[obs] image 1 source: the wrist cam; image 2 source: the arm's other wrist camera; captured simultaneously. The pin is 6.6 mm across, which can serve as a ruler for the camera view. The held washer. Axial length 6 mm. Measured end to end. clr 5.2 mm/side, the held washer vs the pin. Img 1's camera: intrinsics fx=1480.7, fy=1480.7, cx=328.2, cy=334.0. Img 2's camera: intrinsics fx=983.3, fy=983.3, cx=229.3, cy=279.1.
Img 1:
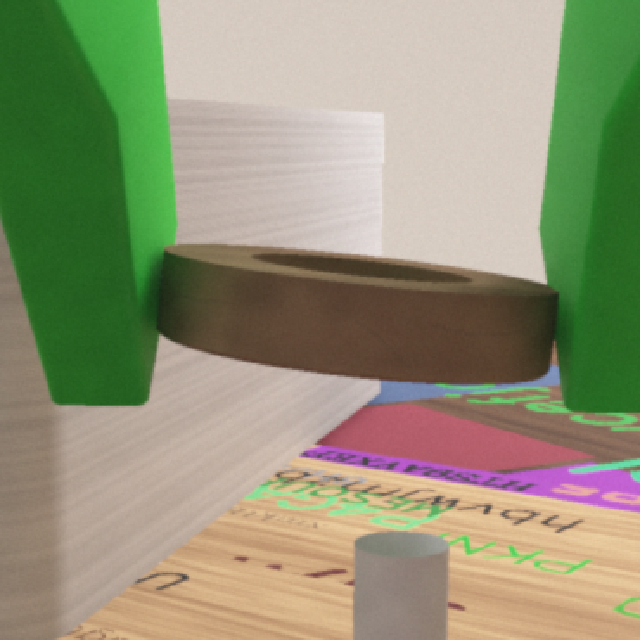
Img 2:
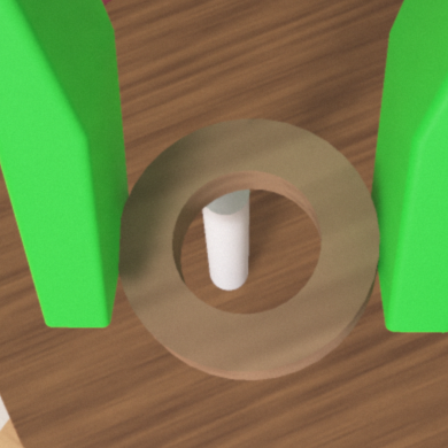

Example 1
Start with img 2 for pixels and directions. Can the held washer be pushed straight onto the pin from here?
No. Tilt the held washer's rear end 5.6 deg right, pivoting on its lower end. Move the held washer 12.6 mm away from the camera. Then push it straight on.
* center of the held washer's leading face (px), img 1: [352, 349]
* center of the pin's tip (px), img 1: [401, 543]
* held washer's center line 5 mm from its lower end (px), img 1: [359, 284]
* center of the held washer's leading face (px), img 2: [251, 256]
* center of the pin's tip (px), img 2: [225, 191]
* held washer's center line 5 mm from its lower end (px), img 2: [247, 244]
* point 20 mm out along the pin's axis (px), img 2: [222, 130]
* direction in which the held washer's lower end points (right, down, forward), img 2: [0.11, 0.25, 0.96]
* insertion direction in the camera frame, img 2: [0.01, 0.27, 0.96]
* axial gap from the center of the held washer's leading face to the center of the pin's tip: 11.7 mm
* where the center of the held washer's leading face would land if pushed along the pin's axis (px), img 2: [250, 282]
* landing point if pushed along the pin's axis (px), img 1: [350, 498]
